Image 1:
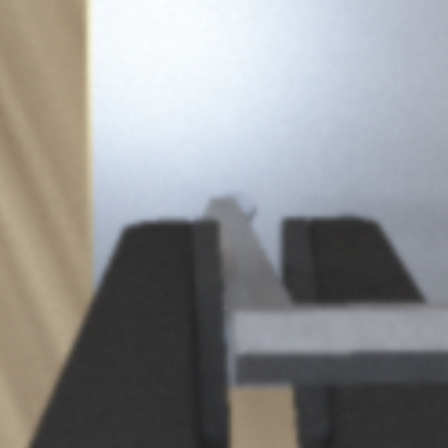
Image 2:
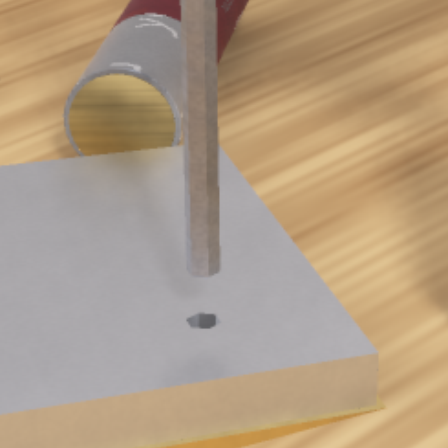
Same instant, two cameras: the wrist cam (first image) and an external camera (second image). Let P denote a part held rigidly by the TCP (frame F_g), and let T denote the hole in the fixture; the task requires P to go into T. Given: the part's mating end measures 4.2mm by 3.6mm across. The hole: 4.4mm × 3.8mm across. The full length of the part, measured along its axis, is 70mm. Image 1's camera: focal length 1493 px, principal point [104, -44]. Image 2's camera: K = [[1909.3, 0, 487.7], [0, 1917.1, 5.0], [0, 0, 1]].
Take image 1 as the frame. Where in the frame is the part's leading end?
[223, 214]

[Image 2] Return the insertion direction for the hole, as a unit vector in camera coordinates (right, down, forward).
[-0.06, 0.95, 0.31]

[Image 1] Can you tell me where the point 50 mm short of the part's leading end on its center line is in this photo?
[254, 293]

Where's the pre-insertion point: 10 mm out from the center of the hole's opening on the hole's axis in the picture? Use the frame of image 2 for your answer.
[204, 246]

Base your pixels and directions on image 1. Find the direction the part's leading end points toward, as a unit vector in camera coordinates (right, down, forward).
[0.04, 0.07, 1.00]

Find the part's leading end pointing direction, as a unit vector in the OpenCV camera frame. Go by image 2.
[-0.03, 0.95, 0.32]

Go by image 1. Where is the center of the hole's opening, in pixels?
[235, 211]

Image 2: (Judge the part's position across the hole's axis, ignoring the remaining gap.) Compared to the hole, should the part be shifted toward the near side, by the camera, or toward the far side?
Toward the far side, 1.6 mm.

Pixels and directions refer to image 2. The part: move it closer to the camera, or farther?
Farther

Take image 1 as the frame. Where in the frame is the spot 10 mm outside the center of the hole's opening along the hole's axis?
[240, 224]

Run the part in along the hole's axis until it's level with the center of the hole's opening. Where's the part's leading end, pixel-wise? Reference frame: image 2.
[202, 327]

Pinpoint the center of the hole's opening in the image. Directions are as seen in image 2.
[203, 320]

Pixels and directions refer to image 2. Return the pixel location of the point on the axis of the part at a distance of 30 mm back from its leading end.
[198, 38]

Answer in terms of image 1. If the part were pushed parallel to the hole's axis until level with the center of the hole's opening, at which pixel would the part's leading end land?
[220, 205]

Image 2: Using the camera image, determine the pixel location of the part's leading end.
[203, 271]

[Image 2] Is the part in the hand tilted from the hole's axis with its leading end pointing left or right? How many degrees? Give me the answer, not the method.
Right, 1.5 degrees

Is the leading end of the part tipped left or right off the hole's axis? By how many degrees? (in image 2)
Right, 1.5 degrees
